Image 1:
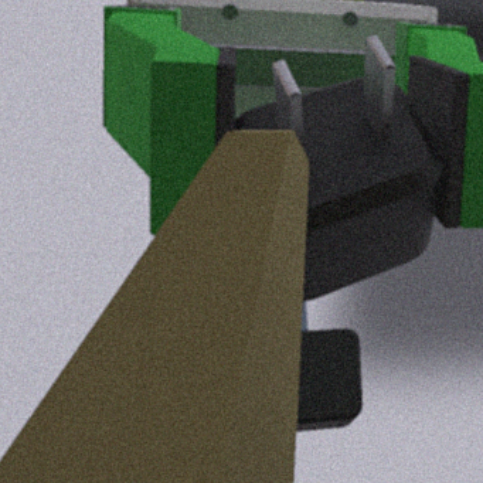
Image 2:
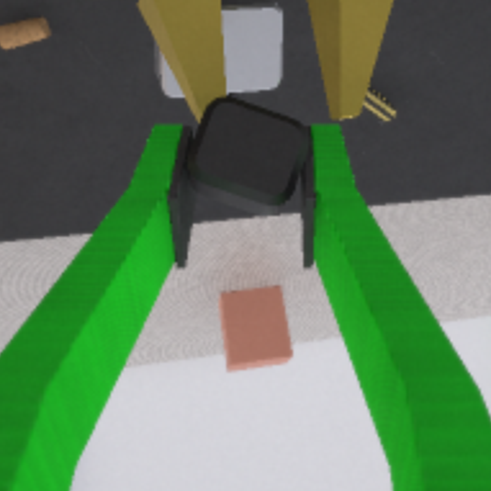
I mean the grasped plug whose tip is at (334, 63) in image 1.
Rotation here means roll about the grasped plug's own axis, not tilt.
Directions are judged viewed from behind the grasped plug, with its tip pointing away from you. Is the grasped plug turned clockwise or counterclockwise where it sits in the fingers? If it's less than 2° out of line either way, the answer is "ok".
clockwise
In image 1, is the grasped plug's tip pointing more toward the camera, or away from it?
toward
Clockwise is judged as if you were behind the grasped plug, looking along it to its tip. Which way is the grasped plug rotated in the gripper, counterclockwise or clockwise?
clockwise
